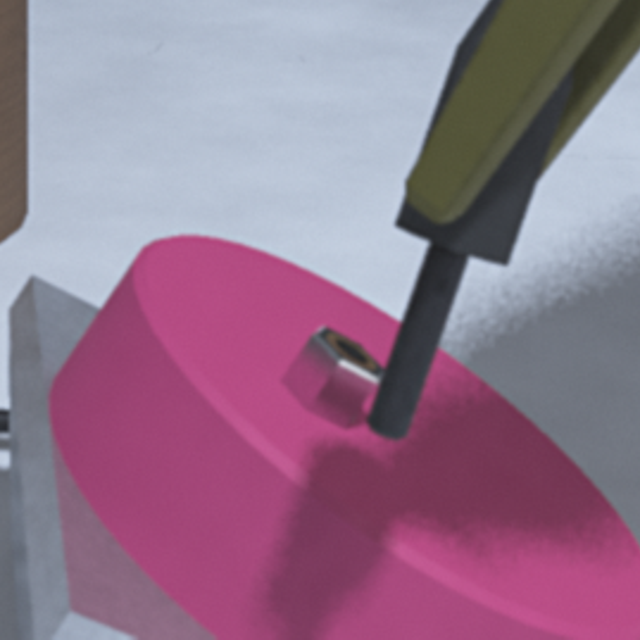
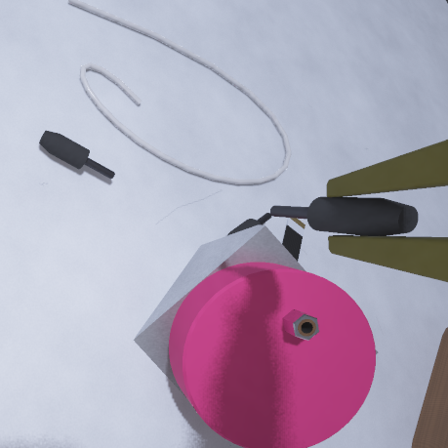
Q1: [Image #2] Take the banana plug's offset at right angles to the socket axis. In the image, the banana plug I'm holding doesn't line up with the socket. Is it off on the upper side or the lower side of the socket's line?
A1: upper
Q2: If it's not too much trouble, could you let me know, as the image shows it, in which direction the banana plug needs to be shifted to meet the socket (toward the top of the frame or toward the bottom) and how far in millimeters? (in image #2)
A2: Toward the bottom of the frame, 38.8 mm
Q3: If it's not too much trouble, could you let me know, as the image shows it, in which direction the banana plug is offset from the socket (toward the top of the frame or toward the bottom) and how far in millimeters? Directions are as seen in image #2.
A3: Toward the top of the frame, 38.8 mm
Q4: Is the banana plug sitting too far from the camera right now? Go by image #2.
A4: No
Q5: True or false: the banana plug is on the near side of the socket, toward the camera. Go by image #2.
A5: True
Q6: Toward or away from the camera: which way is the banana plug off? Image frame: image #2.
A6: Toward the camera
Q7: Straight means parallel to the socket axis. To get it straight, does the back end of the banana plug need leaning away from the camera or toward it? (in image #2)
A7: Toward the camera
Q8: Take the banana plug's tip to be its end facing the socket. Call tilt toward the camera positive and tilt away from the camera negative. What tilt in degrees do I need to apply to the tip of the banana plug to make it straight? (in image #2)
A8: -17°
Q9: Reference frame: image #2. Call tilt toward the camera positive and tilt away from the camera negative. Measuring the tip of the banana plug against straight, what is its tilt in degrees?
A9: +17°
